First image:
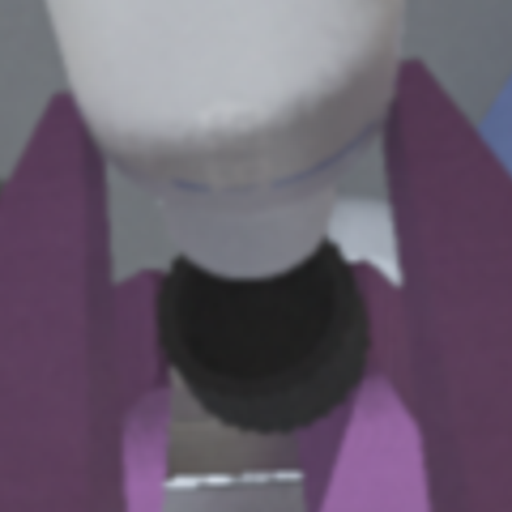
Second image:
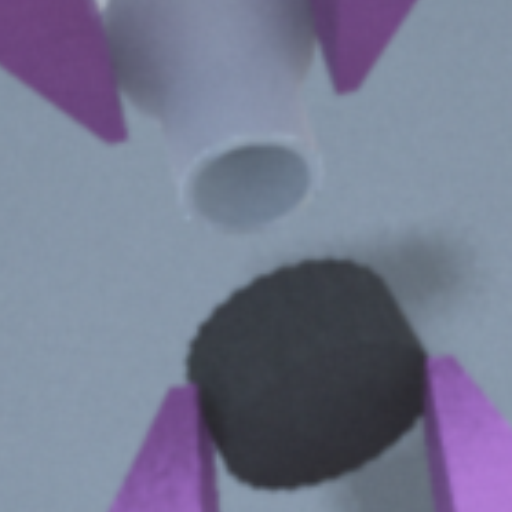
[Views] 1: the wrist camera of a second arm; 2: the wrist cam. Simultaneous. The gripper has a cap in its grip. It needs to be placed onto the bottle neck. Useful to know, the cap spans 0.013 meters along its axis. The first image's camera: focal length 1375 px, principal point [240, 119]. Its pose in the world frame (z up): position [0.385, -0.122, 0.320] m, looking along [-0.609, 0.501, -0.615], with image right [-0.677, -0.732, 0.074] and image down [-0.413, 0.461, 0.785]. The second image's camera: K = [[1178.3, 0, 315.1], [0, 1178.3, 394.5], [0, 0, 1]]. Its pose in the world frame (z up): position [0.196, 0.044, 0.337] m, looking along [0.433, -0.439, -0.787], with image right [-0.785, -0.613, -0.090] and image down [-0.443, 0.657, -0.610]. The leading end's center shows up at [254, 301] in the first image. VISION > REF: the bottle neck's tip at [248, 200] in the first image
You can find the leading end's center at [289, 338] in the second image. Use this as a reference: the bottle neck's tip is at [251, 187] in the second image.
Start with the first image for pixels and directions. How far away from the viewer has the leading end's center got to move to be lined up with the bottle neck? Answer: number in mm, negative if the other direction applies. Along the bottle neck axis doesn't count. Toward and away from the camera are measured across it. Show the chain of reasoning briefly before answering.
The first image: leading end at [254, 301], bottle neck at [248, 200]
The second image: leading end at [289, 338], bottle neck at [251, 187]
Let g be the gap along the axis, d the offset away from the first image's camera, and s the offset to the right in the first image
s ≈ -0.5 mm
In the first image it looks 13.3 mm out along the axis: 0.46 g - 0.89 d = 13.3
In the second image it looks 18.7 mm out along the axis: 0.76 g + 0.65 d + 0.05 s = 18.7
Solving: g = 25.9 mm, d = -1.5 mm
Answer: 1.5
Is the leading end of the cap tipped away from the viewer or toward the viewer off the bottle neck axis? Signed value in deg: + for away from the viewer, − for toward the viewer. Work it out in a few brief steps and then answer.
Leading end at [254, 301]
10 mm back along its center line: [269, 332]
If it were straight, that would be at [257, 330]
The difference has a component of 4.1 px toward the viewer
At about 6.86 px/mm, that's 4.1 / 6.86 = 0.6 mm
Its rear end leans asin(0.6 / 10) = 3° that way, so its leading end points away from the viewer
Answer: 3
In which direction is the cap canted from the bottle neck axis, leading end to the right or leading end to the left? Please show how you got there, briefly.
Leading end at [254, 301]
10 mm back along its center line: [269, 332]
If it were straight, that would be at [257, 330]
The difference has a component of 12.4 px to the right
At about 7.3 px/mm, that's 12.4 / 7.3 = 1.7 mm
Its rear end leans asin(1.7 / 10) = 10° that way, so its leading end points to the left
Answer: left
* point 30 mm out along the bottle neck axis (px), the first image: [258, 302]
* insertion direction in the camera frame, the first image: [-0.05, -0.51, -0.86]
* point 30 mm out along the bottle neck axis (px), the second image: [301, 370]
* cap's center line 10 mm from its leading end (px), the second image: [321, 400]
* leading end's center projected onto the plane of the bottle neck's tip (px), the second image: [247, 180]
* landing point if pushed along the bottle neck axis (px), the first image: [245, 212]
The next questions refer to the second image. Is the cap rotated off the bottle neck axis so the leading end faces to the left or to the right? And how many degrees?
10° left
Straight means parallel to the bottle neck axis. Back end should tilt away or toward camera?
away
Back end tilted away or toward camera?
toward
